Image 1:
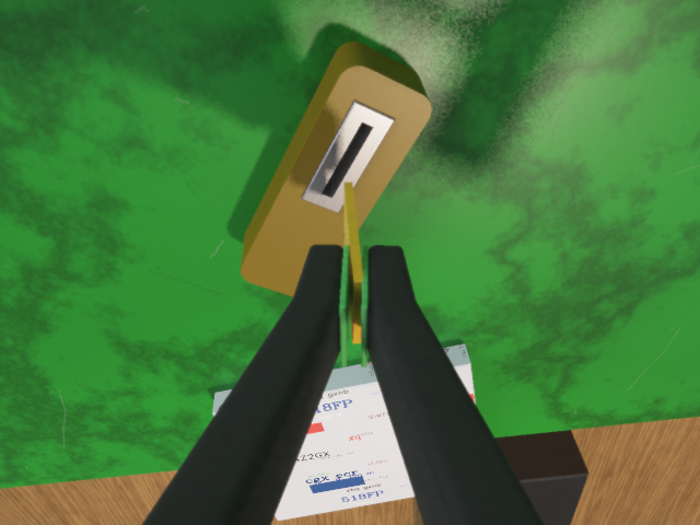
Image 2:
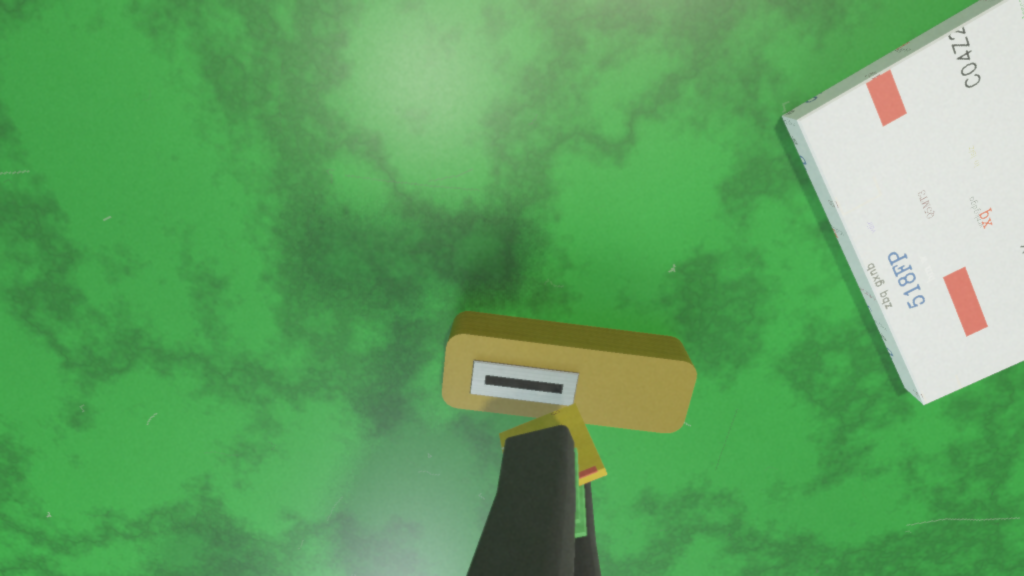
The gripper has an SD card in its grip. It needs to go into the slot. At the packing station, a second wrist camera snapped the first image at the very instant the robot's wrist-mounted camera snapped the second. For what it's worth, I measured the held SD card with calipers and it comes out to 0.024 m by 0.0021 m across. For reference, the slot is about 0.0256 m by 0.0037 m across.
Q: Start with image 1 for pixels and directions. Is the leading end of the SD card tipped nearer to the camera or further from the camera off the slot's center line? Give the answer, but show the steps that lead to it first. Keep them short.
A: Leading end at (347, 216)
30 mm back along its center line: (356, 307)
If it were straight, that would be at (357, 293)
The difference has a component of 15.3 px further from the camera
At about 3.2 px/mm, that's 15.3 / 3.2 = 4.8 mm
Its tail end leans asin(4.8 / 30) = 9° that way, so its leading end points nearer to the camera
Answer: nearer
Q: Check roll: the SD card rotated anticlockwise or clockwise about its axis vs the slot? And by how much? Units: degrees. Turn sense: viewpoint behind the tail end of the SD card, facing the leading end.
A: 28° anticlockwise
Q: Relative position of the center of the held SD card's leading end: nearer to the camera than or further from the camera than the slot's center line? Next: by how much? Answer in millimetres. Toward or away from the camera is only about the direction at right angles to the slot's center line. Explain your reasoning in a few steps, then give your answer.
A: Image 1: leading end at (347, 216), slot at (346, 161)
Image 2: leading end at (538, 420), slot at (523, 384)
Let g be the gap along the axis, d the offset away from image 1's camera, and s the offset to the right in image 1
s ≈ -1.5 mm
In image 1 it looks 14.0 mm out along the axis: 0.5 g + 0.86 d + 0.01 s = 14.0
In image 2 it looks 10.4 mm out along the axis: 0.52 g - 0.38 d - 0.77 s = 10.4
Solving: g = 20.8 mm, d = 4.2 mm
Answer: 4.2 mm further
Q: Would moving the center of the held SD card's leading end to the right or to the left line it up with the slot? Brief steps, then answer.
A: Leading end at (347, 216), slot at (346, 161)
Gap along the axis ≈ 20.8 mm
Pushed straight in, it lands at (342, 174)
Its miss has a component of 5.3 px to the left
Scale that way ≈ 3.48 px/mm
Offset = 5.3 / 3.48 = 1.5 mm
Answer: right
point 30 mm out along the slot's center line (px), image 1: (354, 223)
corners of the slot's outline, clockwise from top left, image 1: (361, 121), (373, 127), (332, 198), (321, 193)
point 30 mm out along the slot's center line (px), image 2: (523, 440)
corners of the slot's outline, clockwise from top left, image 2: (485, 374), (563, 384), (561, 394), (484, 384)
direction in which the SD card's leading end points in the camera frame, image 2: [-0.13, -0.32, 0.94]
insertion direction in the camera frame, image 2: [0.02, -0.37, 0.93]
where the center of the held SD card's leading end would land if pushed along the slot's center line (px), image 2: (537, 383)
